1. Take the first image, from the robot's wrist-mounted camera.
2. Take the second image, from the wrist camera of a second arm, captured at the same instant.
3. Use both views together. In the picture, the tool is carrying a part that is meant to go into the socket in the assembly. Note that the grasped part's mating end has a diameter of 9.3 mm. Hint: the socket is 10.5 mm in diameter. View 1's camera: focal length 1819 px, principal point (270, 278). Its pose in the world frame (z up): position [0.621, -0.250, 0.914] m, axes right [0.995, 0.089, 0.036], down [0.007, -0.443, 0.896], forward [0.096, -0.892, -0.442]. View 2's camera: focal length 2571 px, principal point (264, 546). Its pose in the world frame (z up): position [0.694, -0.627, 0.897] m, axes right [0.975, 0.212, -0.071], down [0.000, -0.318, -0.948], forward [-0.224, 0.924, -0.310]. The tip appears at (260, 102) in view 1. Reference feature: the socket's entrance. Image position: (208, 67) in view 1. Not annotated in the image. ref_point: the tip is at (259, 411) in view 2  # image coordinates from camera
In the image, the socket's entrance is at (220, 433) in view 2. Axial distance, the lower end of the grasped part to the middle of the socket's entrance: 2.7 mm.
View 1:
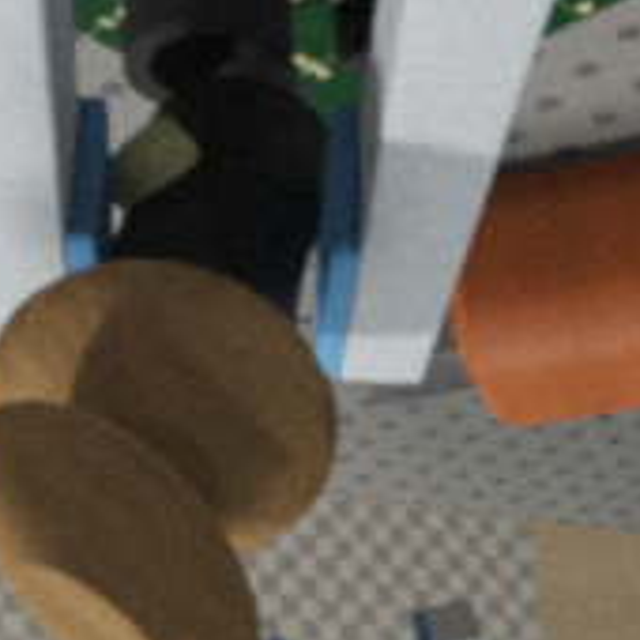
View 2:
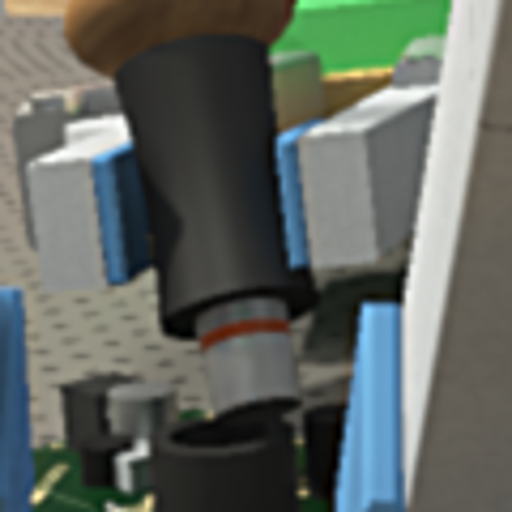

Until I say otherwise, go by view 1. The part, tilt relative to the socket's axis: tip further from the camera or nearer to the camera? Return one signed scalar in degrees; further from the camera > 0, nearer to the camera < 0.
29

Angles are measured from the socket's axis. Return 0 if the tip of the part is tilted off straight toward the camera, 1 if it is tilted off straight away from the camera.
1

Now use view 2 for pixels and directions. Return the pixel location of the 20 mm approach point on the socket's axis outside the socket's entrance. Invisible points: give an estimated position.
(205, 239)

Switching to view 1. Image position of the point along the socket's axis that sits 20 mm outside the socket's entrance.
(213, 273)

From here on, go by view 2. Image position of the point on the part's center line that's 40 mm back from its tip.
(187, 42)

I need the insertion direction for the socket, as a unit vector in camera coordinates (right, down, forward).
[0.07, 0.95, 0.31]

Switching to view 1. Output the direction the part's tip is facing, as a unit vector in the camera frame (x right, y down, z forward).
[0.16, -0.57, 0.81]

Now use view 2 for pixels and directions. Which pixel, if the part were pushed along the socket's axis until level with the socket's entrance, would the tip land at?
(261, 436)

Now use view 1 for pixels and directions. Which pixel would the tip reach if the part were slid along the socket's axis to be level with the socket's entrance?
(259, 76)

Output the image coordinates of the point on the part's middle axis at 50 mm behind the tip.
(137, 482)

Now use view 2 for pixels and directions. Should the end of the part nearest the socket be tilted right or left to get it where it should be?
left

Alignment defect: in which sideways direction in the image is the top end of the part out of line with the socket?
Left
